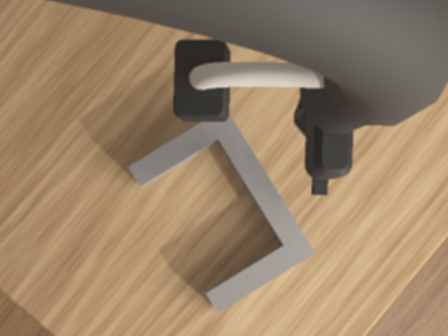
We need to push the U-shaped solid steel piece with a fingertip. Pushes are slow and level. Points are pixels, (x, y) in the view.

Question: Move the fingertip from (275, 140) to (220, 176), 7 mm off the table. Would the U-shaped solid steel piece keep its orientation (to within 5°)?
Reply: No.
